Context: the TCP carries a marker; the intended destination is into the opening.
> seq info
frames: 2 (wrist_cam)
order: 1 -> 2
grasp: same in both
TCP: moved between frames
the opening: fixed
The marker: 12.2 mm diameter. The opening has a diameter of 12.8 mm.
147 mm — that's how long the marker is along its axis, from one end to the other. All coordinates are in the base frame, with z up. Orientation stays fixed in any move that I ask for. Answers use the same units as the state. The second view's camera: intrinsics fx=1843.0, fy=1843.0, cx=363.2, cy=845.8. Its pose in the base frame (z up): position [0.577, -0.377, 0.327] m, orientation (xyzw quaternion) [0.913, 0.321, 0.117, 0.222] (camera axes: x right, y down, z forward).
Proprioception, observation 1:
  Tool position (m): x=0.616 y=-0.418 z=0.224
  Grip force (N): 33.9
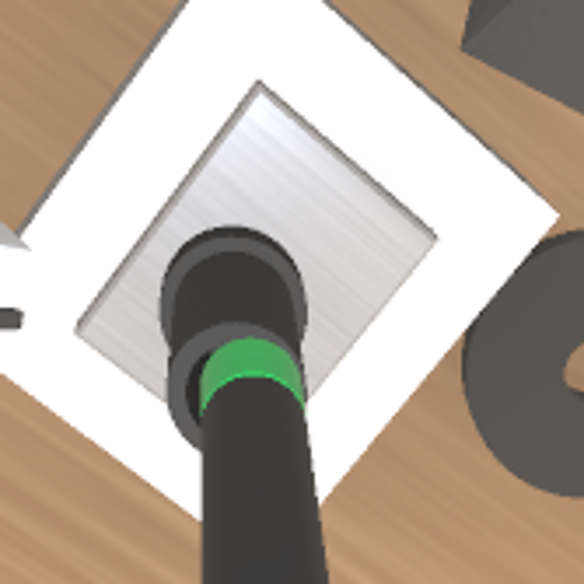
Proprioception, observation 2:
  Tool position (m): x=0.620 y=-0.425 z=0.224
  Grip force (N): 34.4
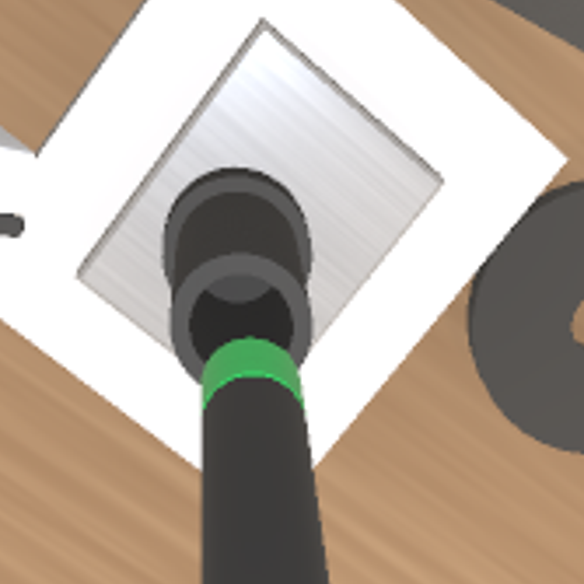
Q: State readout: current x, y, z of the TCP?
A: x=0.620 y=-0.425 z=0.224
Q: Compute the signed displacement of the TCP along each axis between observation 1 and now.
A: x=0.004 y=-0.007 z=0.000
